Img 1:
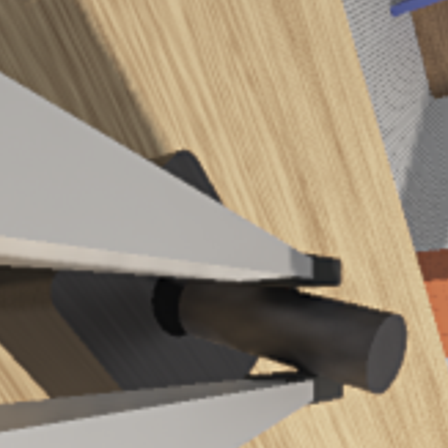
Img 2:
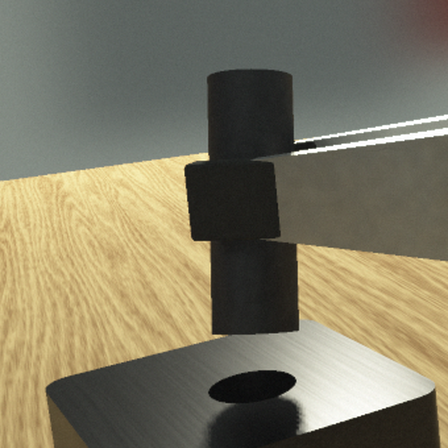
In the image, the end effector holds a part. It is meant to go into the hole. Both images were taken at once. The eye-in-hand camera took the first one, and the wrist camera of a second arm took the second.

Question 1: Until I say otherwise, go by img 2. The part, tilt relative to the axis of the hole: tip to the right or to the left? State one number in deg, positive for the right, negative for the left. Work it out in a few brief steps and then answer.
Tip at (255, 332)
50 mm back along its center line: (251, 143)
If it were straight, that would be at (233, 144)
The difference has a component of 18.4 px to the right
At about 3.87 px/mm, that's 18.4 / 3.87 = 4.8 mm
Its rear end leans asin(4.8 / 50) = 6° that way, so its tip points to the left
Final answer: -6
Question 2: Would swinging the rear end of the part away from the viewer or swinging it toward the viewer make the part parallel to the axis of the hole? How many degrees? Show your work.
If it were straight, the part would be seen about 73° from end-on
It's seen about 87° from end-on
Its rear end leans 87 - 73 = 14° away from the viewer, so its tip points toward the viewer
Final answer: 14 degrees toward
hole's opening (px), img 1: (177, 303)
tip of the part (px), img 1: (204, 303)
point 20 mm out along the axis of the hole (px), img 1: (221, 299)
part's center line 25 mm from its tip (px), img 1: (263, 319)
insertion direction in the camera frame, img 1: [-0.82, 0.03, 0.57]
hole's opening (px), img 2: (252, 386)
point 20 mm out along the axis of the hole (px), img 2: (243, 313)
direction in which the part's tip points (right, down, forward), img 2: [0.04, 0.99, -0.10]
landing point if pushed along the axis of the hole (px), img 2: (262, 384)
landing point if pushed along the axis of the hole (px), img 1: (172, 306)
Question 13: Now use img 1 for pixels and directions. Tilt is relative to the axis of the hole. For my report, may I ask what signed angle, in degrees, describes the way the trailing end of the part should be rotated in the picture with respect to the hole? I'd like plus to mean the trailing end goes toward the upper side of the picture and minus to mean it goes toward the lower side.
+16°
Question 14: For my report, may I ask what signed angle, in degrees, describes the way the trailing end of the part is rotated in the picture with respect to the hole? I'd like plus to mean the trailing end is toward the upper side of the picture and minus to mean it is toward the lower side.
-16°
